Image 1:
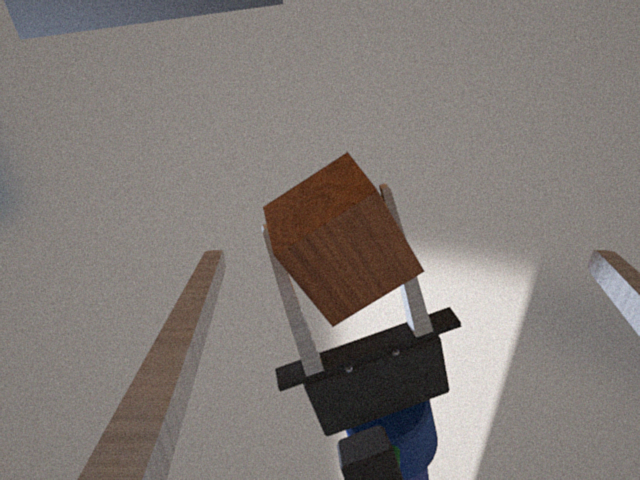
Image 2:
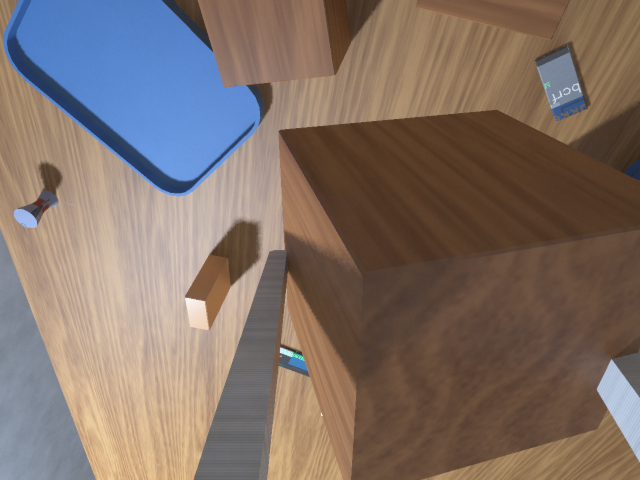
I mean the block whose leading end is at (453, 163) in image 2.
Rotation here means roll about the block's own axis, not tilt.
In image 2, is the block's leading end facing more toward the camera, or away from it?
Toward
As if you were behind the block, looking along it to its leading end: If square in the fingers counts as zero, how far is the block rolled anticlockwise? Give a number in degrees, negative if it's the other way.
-15.6
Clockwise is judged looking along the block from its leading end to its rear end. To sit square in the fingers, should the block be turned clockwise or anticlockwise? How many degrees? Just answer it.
15.6° clockwise
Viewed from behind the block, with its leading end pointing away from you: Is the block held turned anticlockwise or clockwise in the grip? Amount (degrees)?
15.6° clockwise
